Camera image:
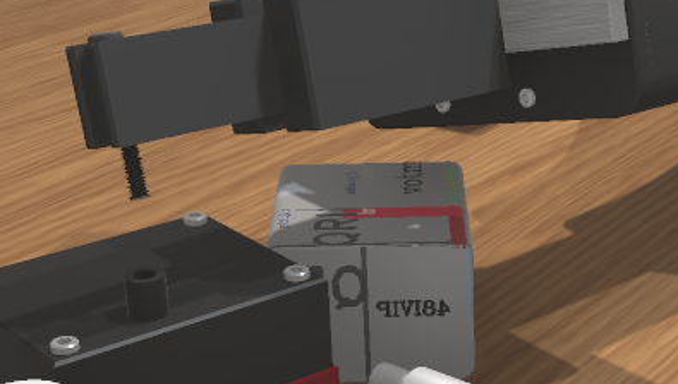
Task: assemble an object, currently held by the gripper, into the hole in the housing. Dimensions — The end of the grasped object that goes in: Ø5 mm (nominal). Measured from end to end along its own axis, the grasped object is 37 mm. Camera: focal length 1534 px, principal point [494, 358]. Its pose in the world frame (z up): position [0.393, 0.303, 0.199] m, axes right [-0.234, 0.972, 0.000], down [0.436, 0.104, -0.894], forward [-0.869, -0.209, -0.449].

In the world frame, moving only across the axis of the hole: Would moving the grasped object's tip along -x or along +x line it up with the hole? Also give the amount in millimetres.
+x, 1.5 mm

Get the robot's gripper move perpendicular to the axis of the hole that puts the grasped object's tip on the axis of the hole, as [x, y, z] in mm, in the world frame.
[1.5, -0.3, 0.0]

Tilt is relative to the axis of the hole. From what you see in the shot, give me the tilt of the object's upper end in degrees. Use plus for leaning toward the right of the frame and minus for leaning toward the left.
-6°

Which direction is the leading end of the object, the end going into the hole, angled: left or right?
right

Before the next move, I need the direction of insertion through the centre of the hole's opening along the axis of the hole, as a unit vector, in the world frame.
[0.00, 0.00, -1.00]

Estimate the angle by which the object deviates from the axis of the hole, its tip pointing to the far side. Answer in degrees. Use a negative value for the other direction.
-17

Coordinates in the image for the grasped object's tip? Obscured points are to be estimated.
[140, 198]

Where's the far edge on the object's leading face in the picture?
[140, 197]

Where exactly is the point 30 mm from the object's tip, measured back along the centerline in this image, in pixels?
[111, 65]

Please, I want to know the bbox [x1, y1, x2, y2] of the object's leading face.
[129, 196, 150, 200]

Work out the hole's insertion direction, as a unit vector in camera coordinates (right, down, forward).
[0.00, 0.89, 0.45]

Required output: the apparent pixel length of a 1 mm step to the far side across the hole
1.7

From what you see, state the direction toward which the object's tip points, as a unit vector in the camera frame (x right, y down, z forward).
[0.17, 0.97, 0.19]

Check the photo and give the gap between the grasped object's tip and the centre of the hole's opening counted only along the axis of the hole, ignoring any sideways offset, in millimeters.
18.3 mm

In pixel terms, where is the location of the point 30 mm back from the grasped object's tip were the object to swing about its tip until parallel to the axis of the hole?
[125, 69]

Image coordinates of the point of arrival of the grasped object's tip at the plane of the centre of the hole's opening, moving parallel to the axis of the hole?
[148, 272]

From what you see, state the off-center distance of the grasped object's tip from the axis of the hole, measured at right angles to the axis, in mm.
1.5 mm
